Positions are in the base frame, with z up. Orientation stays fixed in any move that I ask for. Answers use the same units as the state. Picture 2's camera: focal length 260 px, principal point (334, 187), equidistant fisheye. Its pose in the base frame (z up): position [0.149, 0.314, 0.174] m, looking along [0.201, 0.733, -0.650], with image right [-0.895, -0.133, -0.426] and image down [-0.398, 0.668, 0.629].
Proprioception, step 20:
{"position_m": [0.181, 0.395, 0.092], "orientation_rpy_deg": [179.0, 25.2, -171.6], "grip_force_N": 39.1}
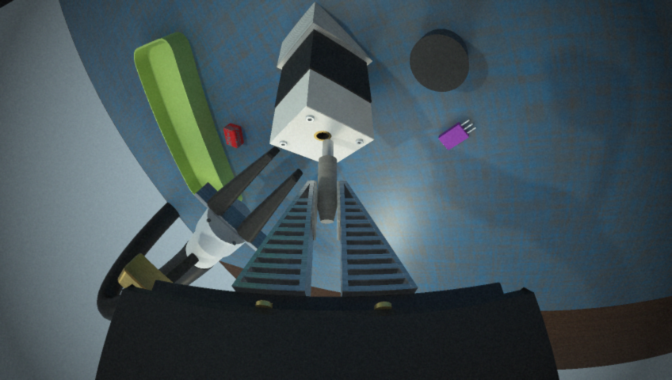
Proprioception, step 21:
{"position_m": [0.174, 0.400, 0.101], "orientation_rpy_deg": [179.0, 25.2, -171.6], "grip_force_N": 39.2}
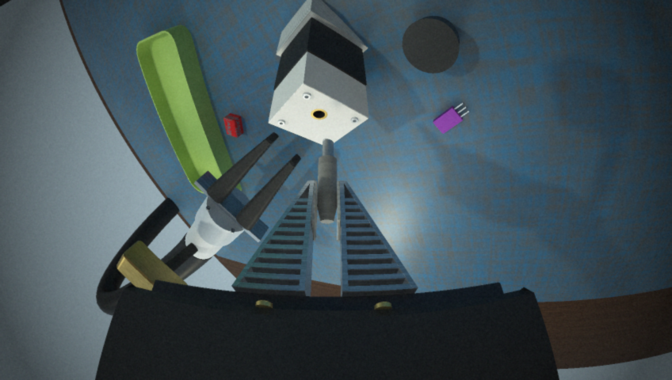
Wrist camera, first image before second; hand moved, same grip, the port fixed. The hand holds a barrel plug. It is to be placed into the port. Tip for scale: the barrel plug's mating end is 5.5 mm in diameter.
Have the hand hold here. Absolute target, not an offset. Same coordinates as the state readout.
[0.174, 0.400, 0.101]
